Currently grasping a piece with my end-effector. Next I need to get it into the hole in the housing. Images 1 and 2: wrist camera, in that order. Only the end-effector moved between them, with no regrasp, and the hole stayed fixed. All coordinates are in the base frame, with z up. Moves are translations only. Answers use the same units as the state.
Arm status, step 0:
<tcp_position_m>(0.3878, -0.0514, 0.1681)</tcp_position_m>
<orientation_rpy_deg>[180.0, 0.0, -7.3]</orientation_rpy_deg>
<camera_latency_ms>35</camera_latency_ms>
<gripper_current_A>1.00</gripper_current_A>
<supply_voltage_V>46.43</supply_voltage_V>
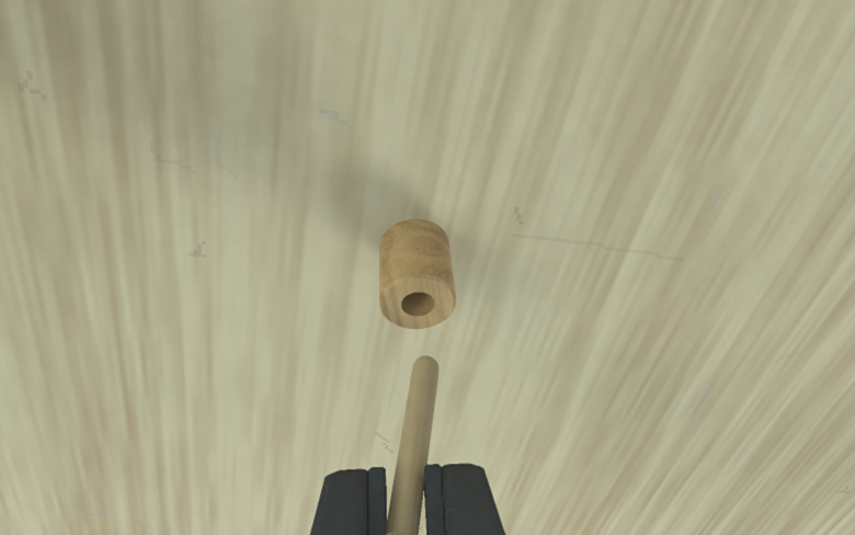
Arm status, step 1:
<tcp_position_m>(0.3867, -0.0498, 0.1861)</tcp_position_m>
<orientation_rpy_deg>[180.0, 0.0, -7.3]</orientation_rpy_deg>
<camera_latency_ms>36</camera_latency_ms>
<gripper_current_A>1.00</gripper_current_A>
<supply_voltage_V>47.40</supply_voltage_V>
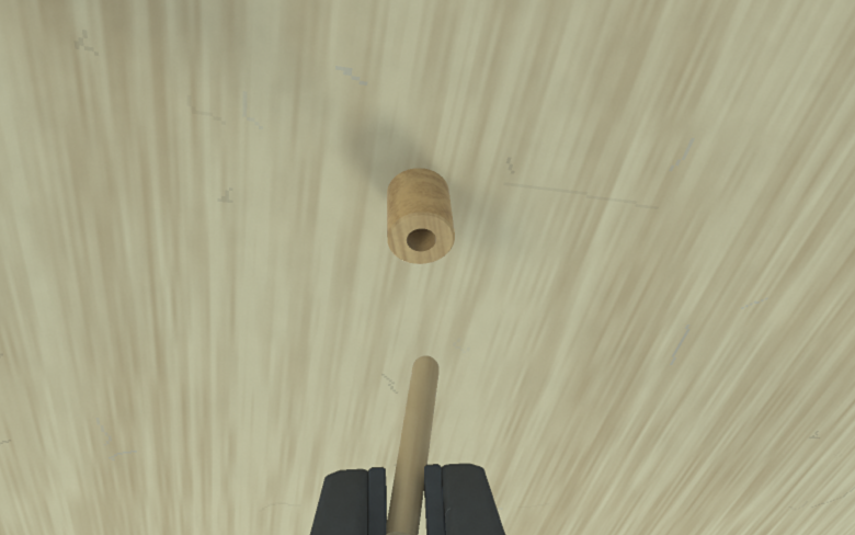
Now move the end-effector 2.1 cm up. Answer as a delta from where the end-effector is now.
(0.0000, 0.0000, 0.0210)

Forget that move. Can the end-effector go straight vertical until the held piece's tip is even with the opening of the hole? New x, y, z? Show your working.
Now at (0.3867, -0.0498, 0.1861)
Move by (0.0000, 0.0000, -0.0203)
x: 0.3867 + 0.0000 = 0.3867
y: -0.0498 + 0.0000 = -0.0498
z: 0.1861 - 0.0203 = 0.1658
Answer: (0.3867, -0.0498, 0.1658)

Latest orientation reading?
[180.0, 0.0, -7.3]

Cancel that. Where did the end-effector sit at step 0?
(0.3878, -0.0514, 0.1681)
